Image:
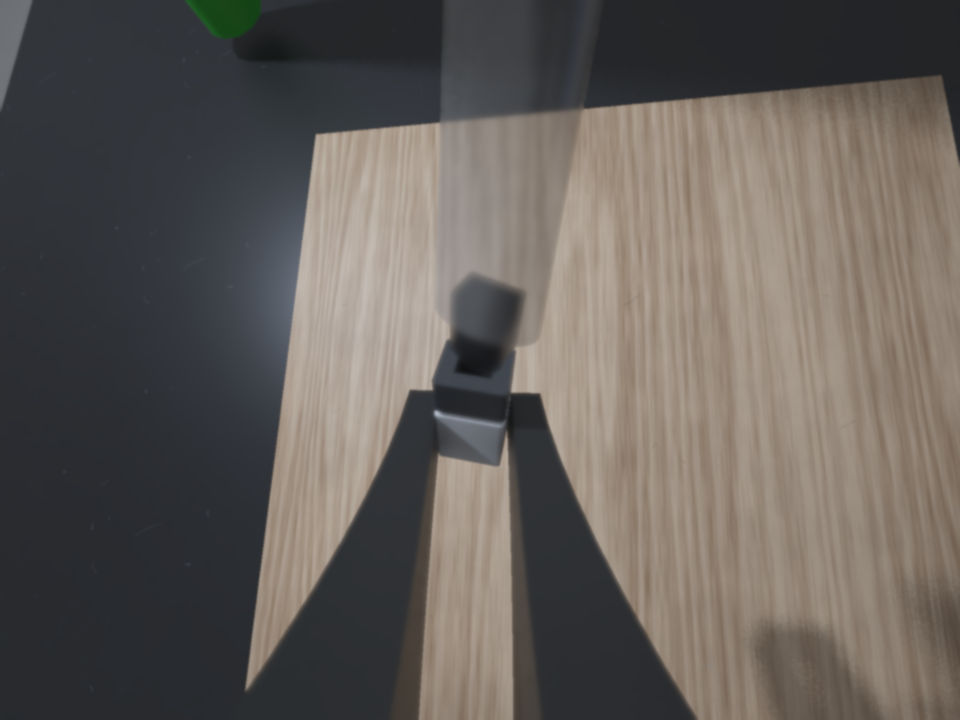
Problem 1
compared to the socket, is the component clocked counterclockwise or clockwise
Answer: clockwise
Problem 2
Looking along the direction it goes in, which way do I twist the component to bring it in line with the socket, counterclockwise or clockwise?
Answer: Twist it 16° counterclockwise.
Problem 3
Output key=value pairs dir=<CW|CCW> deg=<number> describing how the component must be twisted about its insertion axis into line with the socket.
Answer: dir=CCW deg=16
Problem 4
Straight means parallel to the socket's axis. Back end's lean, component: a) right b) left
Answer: a
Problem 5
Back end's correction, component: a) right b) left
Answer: b
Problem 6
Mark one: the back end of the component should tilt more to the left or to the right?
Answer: left
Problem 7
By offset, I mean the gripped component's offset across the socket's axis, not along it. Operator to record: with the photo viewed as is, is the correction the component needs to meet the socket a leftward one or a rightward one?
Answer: Leftward
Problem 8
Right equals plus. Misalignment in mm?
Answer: 0.8 mm
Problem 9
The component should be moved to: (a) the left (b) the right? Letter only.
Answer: a
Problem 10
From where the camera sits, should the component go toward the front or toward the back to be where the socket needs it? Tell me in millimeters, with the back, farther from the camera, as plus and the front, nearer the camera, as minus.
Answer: +19.3 mm
